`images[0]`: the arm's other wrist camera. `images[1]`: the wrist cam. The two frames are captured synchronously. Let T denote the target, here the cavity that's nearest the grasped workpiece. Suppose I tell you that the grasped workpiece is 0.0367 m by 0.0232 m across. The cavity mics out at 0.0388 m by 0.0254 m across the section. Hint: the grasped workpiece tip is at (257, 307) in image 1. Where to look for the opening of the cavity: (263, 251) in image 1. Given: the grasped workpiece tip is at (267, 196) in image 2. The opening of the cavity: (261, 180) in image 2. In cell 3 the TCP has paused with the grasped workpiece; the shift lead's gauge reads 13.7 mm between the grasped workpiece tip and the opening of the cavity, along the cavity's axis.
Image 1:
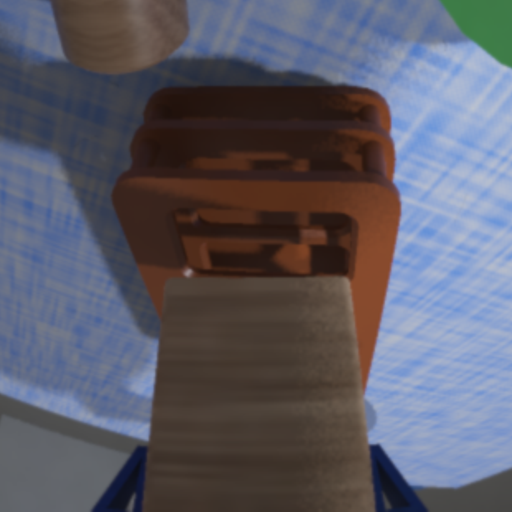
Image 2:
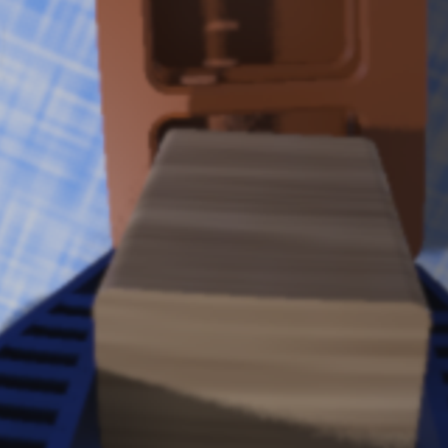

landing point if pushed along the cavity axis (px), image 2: (260, 172)
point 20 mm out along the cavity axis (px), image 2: (271, 218)
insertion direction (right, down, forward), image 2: [-0.15, -0.17, 0.97]
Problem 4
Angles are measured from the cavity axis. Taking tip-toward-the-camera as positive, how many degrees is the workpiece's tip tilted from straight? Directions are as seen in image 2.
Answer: -1.5 degrees
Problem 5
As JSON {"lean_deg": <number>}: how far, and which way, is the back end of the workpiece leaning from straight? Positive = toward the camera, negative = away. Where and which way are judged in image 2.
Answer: {"lean_deg": 1.5}
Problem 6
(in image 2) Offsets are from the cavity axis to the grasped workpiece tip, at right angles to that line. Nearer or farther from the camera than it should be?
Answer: nearer
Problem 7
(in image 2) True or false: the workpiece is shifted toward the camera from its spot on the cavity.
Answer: True
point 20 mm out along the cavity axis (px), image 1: (253, 329)
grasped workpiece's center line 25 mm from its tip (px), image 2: (265, 253)
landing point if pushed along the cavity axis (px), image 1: (263, 255)
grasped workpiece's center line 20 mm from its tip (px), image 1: (258, 394)
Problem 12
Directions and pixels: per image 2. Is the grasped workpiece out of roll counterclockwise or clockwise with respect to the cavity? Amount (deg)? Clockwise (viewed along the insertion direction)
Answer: clockwise, 4.2 deg
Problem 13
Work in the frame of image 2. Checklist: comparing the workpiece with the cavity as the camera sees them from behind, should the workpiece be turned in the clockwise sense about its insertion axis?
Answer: No
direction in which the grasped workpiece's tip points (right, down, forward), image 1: [0.00, -0.64, 0.77]
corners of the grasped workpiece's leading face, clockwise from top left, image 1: (163, 276), (351, 275), (338, 330), (177, 331)
